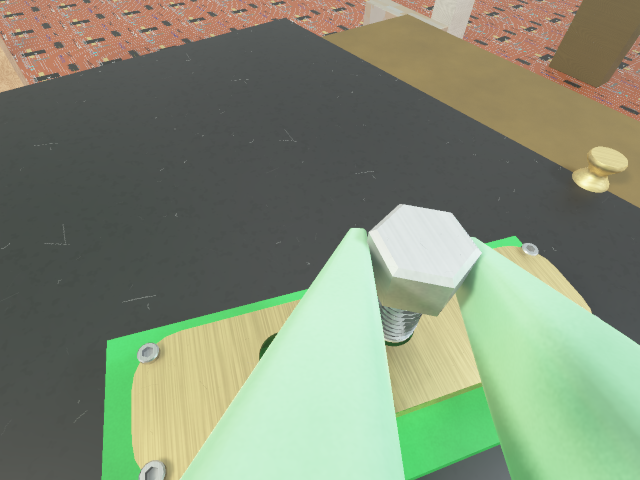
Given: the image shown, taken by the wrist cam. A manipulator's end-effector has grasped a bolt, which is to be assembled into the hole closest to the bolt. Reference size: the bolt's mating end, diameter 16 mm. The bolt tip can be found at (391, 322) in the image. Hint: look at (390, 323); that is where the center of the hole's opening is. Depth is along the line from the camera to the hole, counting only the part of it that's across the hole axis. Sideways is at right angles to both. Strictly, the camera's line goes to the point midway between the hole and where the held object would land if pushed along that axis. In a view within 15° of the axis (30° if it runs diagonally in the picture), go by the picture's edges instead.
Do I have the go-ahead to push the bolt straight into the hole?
Yes. It's lined up and straight, so slide it straight in.
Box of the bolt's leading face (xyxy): [370, 303, 412, 341]
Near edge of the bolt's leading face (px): (384, 339)
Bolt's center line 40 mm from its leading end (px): (420, 251)
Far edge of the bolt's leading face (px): (398, 305)
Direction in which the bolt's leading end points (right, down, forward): [-0.04, 0.64, 0.77]
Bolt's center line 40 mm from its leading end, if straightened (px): (420, 252)
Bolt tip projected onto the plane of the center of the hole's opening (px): (390, 324)
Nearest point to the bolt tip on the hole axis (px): (391, 321)
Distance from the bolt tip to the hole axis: 0.3 mm
